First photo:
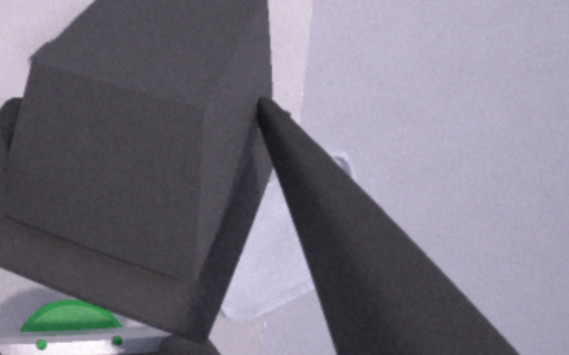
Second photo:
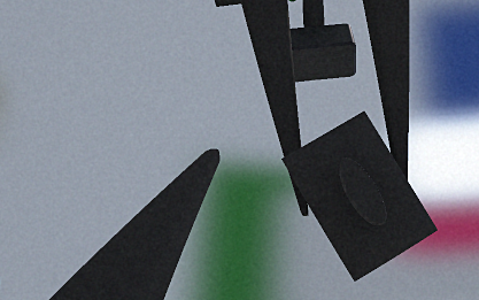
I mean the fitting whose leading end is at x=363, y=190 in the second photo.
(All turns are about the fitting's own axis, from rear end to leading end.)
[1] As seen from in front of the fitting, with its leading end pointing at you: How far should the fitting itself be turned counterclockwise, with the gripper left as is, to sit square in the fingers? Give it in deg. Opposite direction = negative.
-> -24.1

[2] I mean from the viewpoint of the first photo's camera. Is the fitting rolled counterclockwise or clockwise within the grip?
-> clockwise

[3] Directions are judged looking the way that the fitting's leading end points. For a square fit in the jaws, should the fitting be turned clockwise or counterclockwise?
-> counterclockwise
